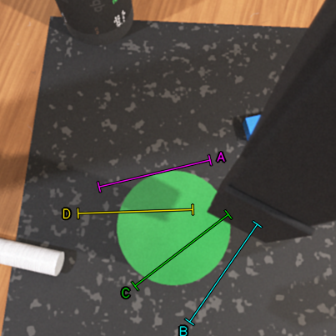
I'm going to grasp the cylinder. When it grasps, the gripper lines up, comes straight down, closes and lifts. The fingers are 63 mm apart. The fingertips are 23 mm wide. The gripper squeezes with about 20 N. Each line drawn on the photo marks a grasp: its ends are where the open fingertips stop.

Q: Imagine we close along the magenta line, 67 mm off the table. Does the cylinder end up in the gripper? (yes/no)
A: no
